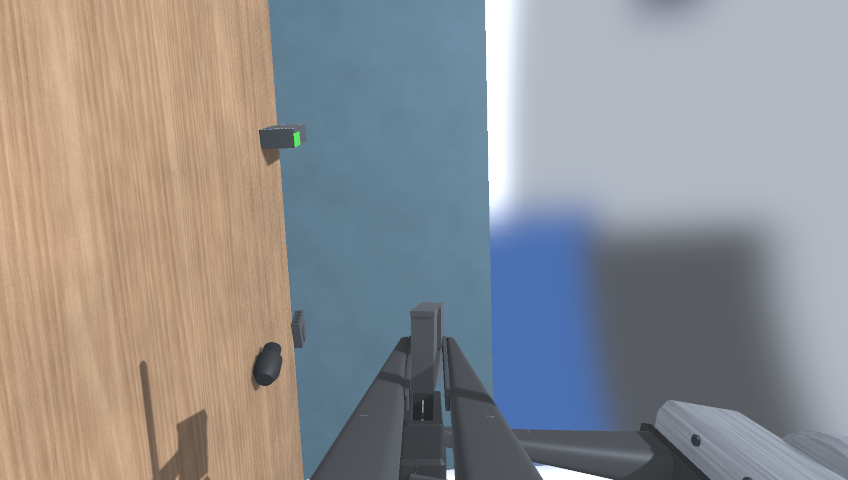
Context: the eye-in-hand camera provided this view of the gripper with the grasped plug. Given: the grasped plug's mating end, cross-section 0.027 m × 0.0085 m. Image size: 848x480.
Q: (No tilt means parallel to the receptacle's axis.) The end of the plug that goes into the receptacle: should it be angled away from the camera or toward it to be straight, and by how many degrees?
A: Away from the camera, 4°
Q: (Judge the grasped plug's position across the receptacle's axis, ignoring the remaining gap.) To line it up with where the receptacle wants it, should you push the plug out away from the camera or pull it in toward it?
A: Push out
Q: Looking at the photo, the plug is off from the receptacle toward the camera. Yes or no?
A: Yes
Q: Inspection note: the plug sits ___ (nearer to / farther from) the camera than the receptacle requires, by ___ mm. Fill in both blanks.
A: Nearer to, 2.2 mm
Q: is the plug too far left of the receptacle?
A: no
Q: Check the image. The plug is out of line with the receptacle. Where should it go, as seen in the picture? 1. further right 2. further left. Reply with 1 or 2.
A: 2
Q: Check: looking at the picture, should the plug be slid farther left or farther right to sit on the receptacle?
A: Farther left
